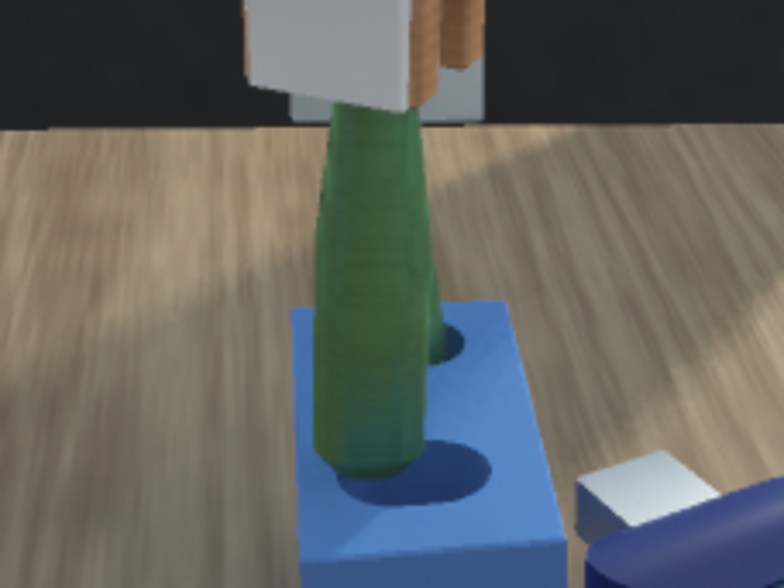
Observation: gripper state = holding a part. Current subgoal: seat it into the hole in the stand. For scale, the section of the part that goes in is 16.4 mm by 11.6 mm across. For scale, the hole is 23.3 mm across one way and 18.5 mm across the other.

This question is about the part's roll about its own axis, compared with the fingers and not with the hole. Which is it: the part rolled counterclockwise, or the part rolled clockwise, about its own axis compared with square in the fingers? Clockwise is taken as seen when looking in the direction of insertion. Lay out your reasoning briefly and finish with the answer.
Across its leading end, its midline runs from [336, 469] to [401, 467]
Square in the fingers, that would run from [338, 462] to [400, 474]
So it's rolled about 25° counterclockwise
Answer: counterclockwise
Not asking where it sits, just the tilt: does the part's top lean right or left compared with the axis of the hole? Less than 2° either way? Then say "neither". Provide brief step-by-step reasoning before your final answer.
Leading end at [369, 468]
50 mm back along its center line: [375, 164]
If it were straight, that would be at [354, 169]
The difference has a component of 21.2 px right
At about 7.41 px/mm, that's 21.2 / 7.41 = 2.9 mm
Its top leans asin(2.9 / 50) = 3° that way, so its leading end points left
Answer: right
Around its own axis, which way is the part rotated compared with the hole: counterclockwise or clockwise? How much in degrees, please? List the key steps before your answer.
Across its leading end, its midline runs from [336, 469] to [401, 467]
Matched to the hole, that would run from [335, 469] to [401, 468]
So it's rolled about 2° counterclockwise
Answer: 2° counterclockwise
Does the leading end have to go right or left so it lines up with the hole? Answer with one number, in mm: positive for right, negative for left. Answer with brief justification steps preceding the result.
Leading end at [369, 468], hole at [414, 472]
Gap along the axis ≈ 0.5 mm
Pushed straight in, it lands at [369, 471]
Its miss has a component of 45.6 px left
Scale that way ≈ 6.69 px/mm
Offset = 45.6 / 6.69 = 6.8 mm
Answer: 6.8
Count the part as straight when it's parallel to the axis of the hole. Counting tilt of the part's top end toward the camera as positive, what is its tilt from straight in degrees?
-2°
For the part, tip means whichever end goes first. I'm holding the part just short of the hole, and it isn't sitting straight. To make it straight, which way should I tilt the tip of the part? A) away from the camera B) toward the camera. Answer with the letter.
A
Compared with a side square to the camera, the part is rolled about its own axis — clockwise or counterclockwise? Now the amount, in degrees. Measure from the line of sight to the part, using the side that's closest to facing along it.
5° counterclockwise
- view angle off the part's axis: 60°
